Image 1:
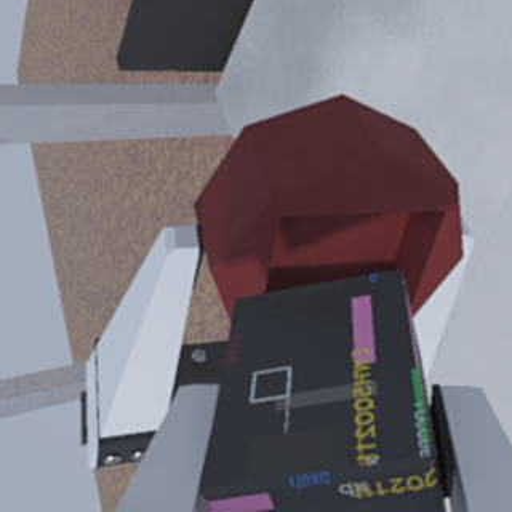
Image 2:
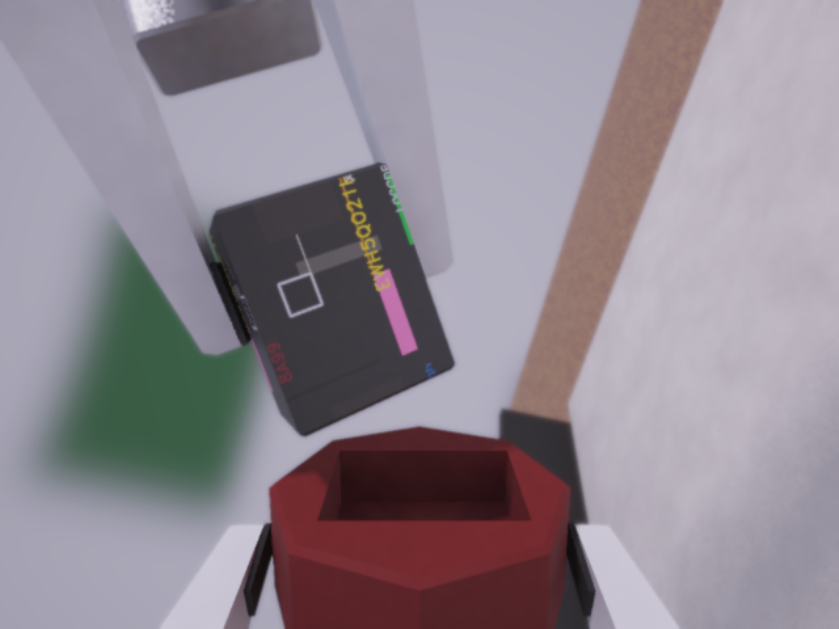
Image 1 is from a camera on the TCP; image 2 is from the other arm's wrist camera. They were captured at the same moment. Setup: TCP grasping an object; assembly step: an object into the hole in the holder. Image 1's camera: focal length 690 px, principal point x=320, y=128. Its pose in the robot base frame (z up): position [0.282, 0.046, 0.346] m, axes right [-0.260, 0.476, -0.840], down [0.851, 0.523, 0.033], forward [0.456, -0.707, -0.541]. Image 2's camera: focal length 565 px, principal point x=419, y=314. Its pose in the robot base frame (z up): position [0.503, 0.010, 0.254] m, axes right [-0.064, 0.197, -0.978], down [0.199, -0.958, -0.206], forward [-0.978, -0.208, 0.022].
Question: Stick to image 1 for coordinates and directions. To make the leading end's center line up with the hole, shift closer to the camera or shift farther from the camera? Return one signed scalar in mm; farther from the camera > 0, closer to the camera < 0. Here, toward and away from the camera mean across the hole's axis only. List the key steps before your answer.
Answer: Image 1: leading end at x=330, y=325, hole at x=352, y=265
Image 2: leading end at x=365, y=394, hole at x=423, y=481
Let g be the gap along the axis, d the offset away from image 1's camera, and s the offset to the right in image 1
s ≈ -10.2 mm
In image 1 it looks 9.3 mm out along the axis: 0.74 g + 0.67 d + 0.03 s = 9.3
In image 2 it looks 18.5 mm out along the axis: 0.88 g - 0.4 d + 0.24 s = 18.5
Solving: g = 20.2 mm, d = -8.0 mm
Answer: 8.0

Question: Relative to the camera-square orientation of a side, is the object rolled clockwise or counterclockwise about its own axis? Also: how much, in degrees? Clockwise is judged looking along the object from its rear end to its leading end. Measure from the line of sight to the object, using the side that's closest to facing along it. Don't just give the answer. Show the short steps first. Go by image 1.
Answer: Across its leading end, its midline runs from x=255, y=338 to x=407, y=312
Square to the camera, that would run from x=253, y=325 to x=408, y=326
So it's rolled about 13° counterclockwise
Answer: 13° counterclockwise

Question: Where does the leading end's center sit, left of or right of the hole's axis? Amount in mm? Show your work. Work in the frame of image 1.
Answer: Leading end at x=330, y=325, hole at x=352, y=265
Gap along the axis ≈ 20.0 mm
Pushed straight in, it lands at x=304, y=262
Its miss has a component of 42.5 px left
Scale that way ≈ 4.15 px/mm
Offset = 42.5 / 4.15 = 10.2 mm
Answer: 10.2 mm left

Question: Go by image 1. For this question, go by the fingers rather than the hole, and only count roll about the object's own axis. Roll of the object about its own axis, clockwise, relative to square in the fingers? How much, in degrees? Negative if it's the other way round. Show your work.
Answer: Across its leading end, its midline runs from x=255, y=338 to x=407, y=312
Square in the fingers, that would run from x=253, y=325 to x=408, y=326
So it's rolled about 13° counterclockwise
Answer: -13

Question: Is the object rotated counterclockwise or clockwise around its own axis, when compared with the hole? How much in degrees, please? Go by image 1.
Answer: 24° counterclockwise

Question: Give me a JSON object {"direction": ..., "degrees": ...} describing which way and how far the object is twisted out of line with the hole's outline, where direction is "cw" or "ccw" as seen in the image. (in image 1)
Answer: {"direction": "ccw", "degrees": 24}

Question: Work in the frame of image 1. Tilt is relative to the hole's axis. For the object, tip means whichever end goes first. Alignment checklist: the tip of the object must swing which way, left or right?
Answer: left

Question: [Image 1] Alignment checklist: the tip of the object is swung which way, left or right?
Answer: right

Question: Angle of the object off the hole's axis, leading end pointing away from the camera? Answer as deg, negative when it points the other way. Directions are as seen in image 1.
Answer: 13
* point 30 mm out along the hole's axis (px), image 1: x=400, y=361
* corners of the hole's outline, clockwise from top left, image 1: x=280, y=216, x=445, y=210, x=411, y=306, x=258, y=319
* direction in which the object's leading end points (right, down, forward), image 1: [0.01, -0.44, 0.90]
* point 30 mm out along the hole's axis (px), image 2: x=424, y=353
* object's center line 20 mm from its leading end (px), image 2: x=334, y=309
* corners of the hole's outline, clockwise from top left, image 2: x=339, y=450, x=507, y=450, x=531, y=521, x=317, y=521
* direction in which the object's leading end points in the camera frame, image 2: [0.33, 0.93, 0.14]
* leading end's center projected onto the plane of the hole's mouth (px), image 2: x=367, y=477

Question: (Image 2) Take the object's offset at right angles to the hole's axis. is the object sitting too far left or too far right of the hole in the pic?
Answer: too far left

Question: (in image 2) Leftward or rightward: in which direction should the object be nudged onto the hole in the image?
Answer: Rightward

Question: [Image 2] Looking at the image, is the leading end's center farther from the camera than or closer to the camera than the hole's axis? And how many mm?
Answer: 2.3 mm farther

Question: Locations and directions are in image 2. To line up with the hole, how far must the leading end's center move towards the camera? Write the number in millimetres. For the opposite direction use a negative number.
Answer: 2.3
